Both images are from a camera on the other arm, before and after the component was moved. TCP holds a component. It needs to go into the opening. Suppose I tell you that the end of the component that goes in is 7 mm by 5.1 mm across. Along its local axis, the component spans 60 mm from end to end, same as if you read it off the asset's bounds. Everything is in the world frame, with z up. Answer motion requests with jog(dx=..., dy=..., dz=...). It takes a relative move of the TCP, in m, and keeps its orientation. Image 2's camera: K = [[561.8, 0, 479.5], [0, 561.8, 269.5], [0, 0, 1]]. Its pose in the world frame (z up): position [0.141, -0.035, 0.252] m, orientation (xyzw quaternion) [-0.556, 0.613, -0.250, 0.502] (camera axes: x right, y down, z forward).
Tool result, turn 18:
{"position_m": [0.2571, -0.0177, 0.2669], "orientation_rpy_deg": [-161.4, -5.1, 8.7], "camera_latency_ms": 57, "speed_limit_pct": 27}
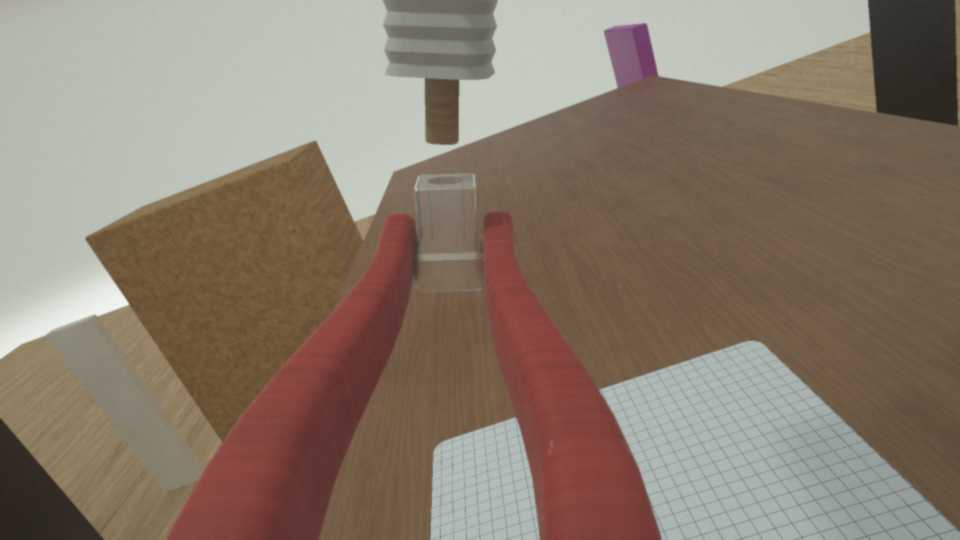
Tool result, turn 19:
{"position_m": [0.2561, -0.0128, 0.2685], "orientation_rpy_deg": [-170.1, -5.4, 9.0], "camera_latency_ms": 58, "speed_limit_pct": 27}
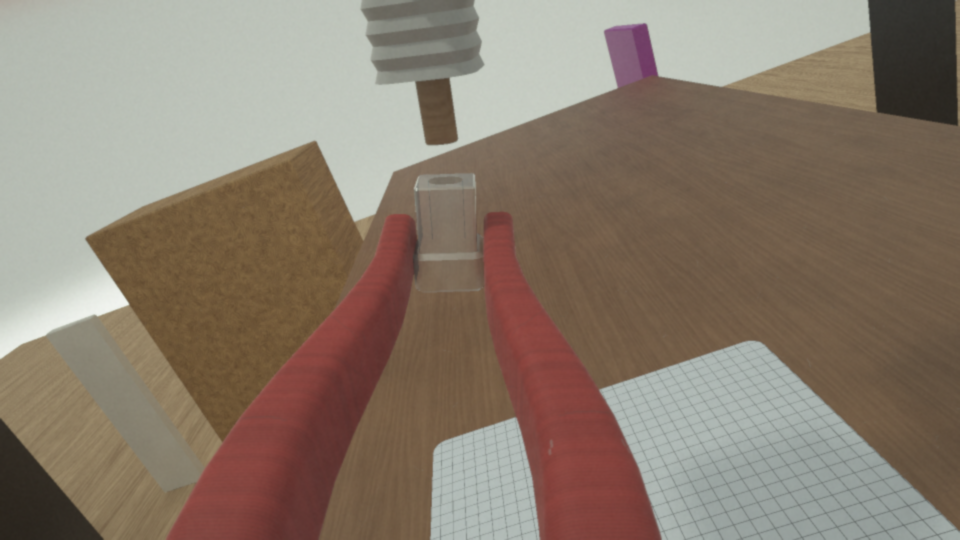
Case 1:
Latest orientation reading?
[-170.1, -5.4, 9.0]
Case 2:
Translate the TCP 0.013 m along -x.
jog(dx=-0.0130, dy=0.0000, dz=0.0000)
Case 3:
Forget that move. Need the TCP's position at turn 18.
[0.2571, -0.0177, 0.2669]
